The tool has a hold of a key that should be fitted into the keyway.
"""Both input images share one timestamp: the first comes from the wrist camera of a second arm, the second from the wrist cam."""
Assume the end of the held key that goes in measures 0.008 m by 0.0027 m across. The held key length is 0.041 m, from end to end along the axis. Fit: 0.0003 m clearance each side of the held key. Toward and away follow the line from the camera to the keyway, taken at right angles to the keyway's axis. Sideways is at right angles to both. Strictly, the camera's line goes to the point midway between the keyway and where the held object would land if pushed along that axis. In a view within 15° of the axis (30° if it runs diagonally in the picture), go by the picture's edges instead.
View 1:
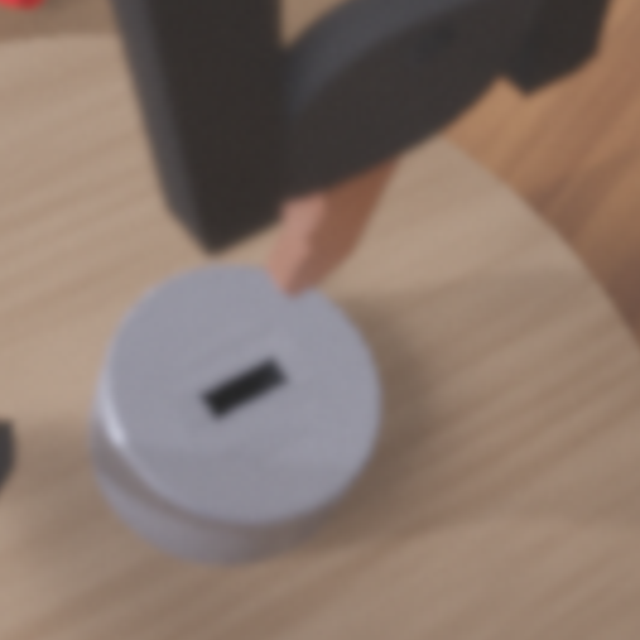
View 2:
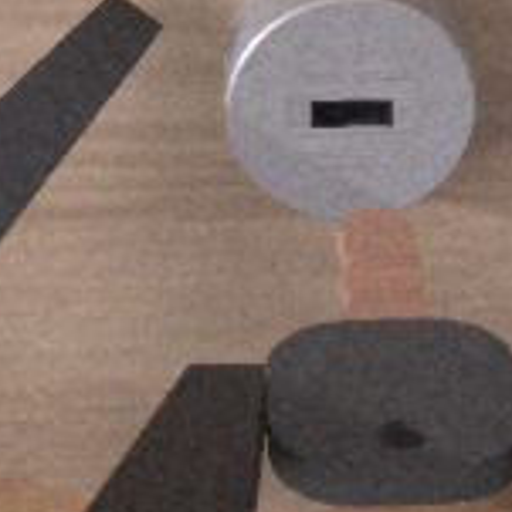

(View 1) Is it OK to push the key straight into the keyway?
Yes. It's lined up and straight, so guide it straight in.
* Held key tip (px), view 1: [295, 280]
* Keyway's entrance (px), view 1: [244, 388]
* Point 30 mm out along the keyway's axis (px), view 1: [316, 233]
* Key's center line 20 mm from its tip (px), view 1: [354, 154]
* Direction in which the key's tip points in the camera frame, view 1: [-0.26, 0.48, 0.84]
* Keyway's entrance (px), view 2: [351, 113]
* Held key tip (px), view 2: [366, 220]
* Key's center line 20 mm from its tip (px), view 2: [384, 337]
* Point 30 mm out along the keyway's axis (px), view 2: [374, 261]
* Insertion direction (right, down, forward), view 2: [-0.06, -0.47, 0.88]
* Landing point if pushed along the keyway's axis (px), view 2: [351, 114]
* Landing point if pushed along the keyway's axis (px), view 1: [244, 389]
